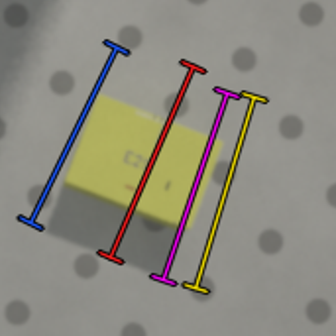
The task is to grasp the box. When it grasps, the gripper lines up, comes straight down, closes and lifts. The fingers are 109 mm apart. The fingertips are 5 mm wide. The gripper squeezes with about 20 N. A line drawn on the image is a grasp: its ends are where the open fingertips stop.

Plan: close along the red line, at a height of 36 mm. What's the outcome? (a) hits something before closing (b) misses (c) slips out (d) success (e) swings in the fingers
b
